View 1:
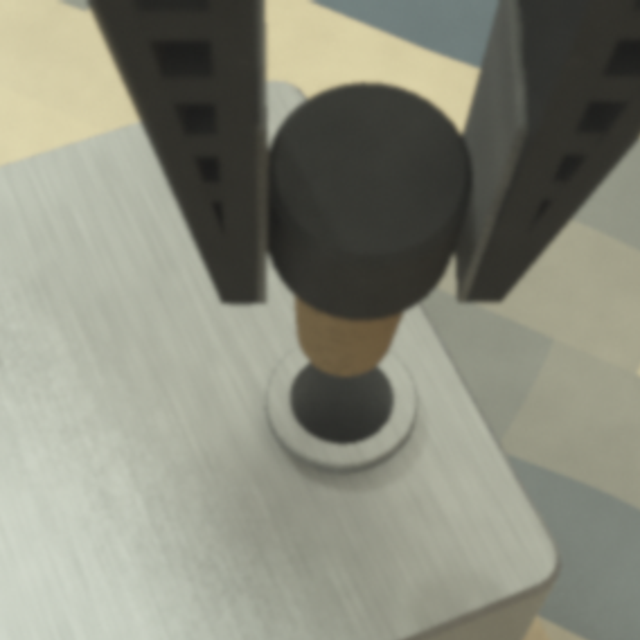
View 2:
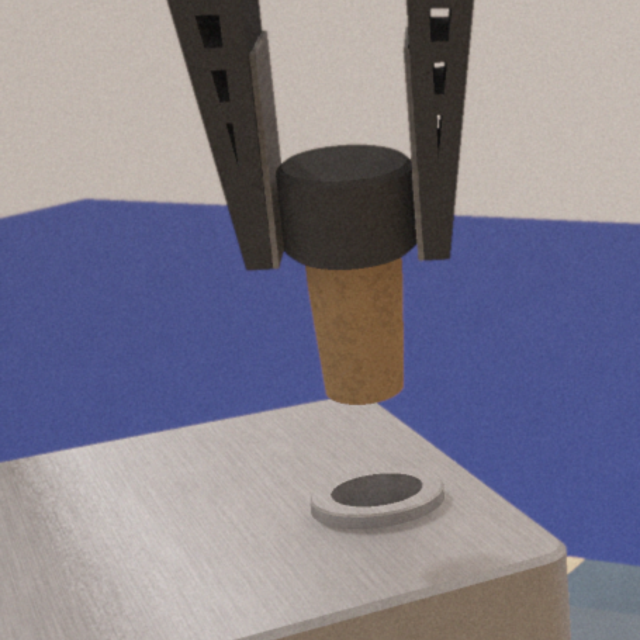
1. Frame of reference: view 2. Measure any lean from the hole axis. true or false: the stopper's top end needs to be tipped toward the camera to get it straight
false
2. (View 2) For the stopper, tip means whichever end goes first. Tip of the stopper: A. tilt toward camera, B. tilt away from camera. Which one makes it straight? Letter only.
A
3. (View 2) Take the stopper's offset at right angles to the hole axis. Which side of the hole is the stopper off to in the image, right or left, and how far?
Left, 0.6 mm
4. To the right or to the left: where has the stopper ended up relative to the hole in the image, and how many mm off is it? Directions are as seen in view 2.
To the left, 0.6 mm
